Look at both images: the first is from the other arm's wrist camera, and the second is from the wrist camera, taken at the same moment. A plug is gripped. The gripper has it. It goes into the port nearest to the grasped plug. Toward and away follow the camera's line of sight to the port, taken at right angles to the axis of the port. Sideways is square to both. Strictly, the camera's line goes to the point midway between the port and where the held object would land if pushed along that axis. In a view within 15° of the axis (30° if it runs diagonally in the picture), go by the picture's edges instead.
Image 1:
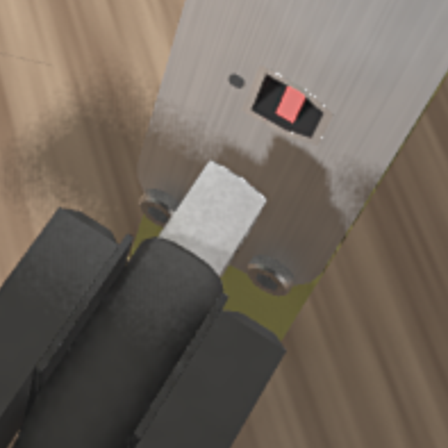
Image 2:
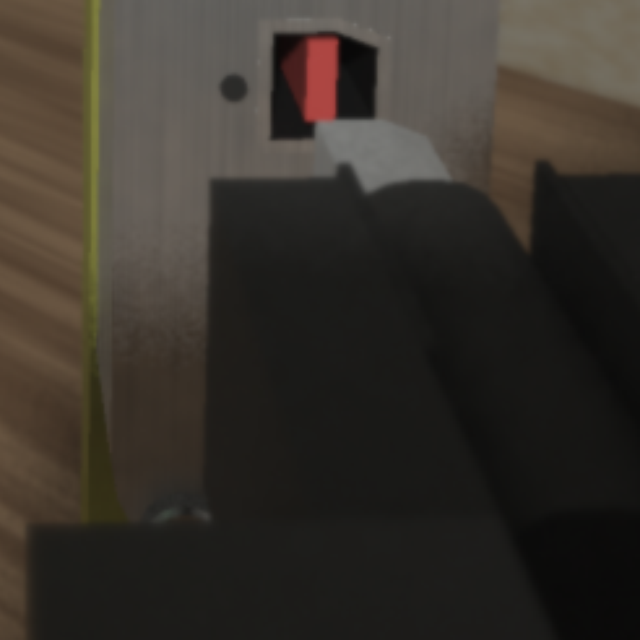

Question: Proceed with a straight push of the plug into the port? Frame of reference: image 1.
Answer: Yes. It's lined up and straight, so slide it straight in.
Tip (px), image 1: (233, 192)
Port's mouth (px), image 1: (287, 108)
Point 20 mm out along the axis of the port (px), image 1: (204, 236)
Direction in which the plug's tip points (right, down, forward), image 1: [0.57, -0.66, 0.48]
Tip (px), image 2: (368, 174)
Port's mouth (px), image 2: (323, 85)
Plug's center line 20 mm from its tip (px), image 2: (458, 357)
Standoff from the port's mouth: 13.4 mm
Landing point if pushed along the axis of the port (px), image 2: (323, 85)
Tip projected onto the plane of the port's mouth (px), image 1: (287, 108)

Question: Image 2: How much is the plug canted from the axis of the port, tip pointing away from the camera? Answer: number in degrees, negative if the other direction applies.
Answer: 0.0
